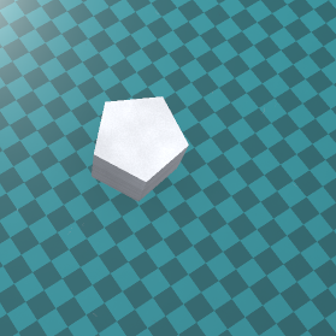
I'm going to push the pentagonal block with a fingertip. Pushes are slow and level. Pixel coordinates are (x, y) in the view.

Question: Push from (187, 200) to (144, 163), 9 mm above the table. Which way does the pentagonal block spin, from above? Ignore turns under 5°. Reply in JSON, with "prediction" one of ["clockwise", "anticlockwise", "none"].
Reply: {"prediction": "none"}
